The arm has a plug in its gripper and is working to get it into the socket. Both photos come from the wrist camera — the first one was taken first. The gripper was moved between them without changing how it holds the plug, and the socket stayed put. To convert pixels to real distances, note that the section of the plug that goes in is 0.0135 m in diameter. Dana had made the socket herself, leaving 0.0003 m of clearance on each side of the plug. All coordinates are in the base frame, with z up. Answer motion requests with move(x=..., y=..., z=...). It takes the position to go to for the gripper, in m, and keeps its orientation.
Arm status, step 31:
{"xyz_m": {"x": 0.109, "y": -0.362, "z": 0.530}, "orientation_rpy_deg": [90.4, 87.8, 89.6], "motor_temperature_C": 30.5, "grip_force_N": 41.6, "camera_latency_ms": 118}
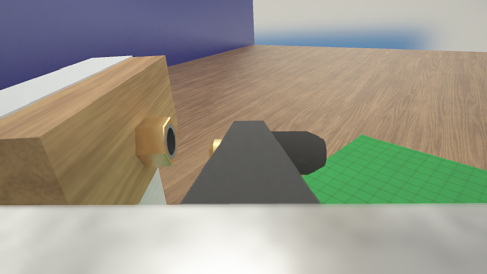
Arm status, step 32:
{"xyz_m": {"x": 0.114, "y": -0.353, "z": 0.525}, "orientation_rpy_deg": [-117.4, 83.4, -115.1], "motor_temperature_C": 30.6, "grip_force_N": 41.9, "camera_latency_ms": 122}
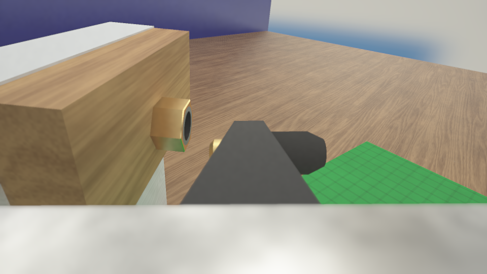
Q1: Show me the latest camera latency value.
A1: 122 ms
